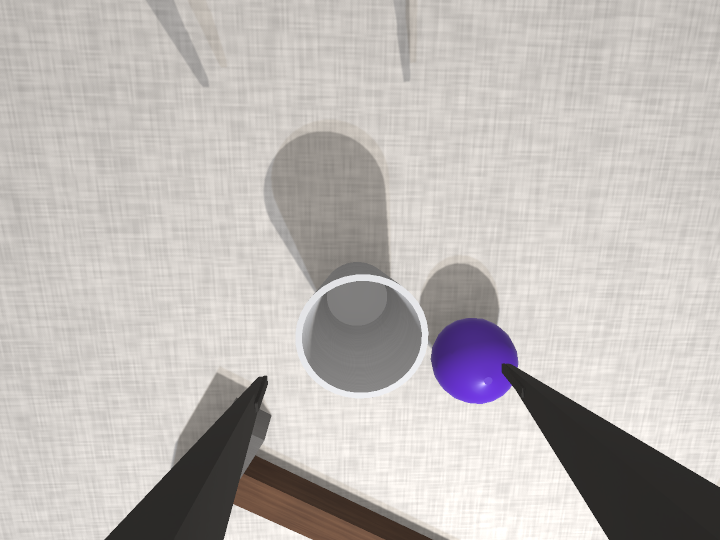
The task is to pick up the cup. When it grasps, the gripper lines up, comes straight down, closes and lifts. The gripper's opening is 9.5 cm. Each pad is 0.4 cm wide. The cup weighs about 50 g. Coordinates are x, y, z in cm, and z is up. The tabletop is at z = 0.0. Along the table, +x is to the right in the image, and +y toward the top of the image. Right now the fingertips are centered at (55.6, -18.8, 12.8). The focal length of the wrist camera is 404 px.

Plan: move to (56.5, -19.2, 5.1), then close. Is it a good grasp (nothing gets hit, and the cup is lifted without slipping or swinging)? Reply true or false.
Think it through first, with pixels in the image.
Open fingertips: (305, 320) and (465, 312)
Their height above the table: 5.1 cm
Way in: a finger hits the cup at (301, 334).
Answer: false

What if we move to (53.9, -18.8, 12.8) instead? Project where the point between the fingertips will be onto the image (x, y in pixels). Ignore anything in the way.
(343, 374)

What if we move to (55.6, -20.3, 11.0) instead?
(380, 383)
